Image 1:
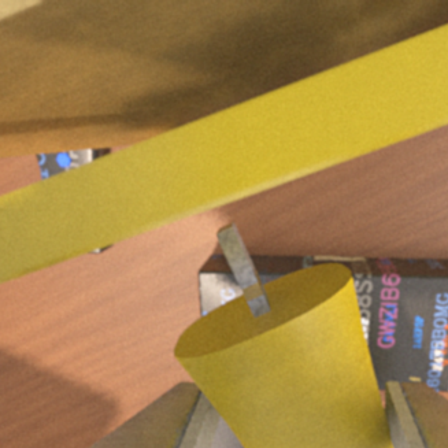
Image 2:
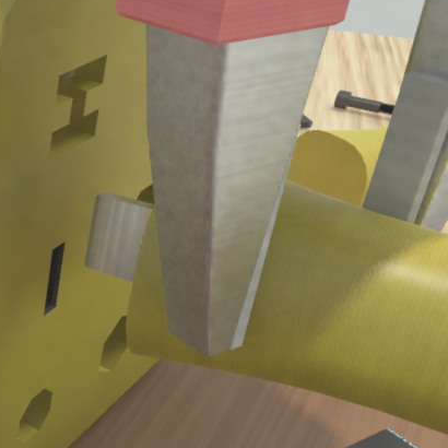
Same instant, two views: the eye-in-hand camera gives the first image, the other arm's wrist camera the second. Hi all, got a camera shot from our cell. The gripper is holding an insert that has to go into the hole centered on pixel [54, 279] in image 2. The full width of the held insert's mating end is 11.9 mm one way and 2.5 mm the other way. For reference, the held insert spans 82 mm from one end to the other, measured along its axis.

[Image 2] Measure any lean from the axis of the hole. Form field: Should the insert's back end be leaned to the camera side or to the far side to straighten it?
The back end should be leaned 2° to the camera side.
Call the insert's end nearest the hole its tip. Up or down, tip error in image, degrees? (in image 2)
Down 5°
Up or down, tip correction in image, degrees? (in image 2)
Up 5°
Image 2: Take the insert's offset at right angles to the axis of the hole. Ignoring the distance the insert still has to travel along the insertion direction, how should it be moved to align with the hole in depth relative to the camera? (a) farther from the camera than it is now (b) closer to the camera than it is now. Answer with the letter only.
a
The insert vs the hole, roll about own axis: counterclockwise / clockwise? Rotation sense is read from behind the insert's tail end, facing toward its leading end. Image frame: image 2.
clockwise
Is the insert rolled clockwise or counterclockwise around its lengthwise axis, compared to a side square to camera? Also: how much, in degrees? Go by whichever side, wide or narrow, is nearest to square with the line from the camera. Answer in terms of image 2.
20 degrees counterclockwise
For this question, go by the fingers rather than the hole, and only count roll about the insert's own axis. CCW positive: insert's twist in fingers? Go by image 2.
-7°
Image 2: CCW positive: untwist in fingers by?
+7°
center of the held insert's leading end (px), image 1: (225, 227)
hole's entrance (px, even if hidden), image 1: (230, 174)
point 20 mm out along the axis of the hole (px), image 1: (273, 285)
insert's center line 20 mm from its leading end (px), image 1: (280, 347)
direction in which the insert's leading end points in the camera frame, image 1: [-0.39, -0.88, -0.27]
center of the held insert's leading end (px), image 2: (93, 229)
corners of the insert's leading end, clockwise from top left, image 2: (96, 195), (102, 192), (90, 260), (83, 264)
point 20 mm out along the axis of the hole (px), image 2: (164, 327)
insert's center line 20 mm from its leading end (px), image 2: (222, 267)
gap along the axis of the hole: 6 mm
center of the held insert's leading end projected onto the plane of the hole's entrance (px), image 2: (58, 215)
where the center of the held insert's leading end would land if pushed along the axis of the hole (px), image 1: (208, 185)
